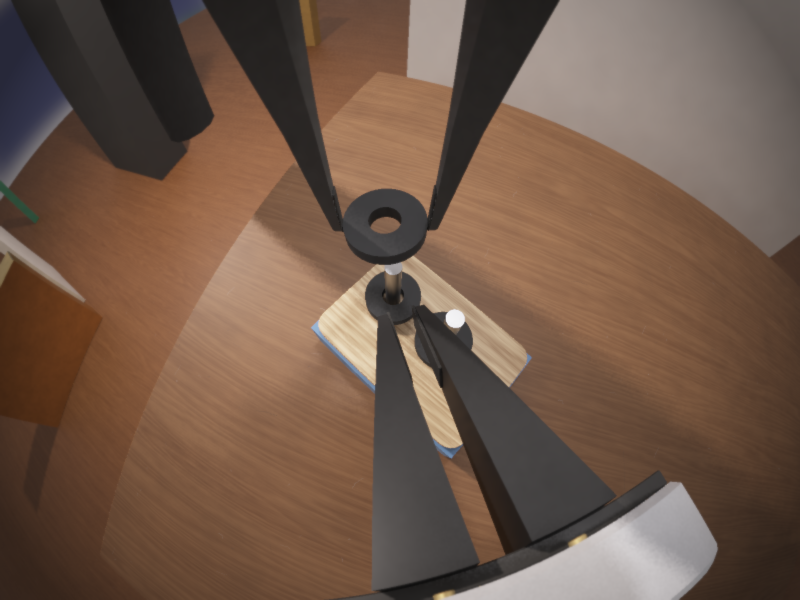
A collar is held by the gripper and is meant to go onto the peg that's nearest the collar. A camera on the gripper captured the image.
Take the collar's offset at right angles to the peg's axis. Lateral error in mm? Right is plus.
-3.7 mm
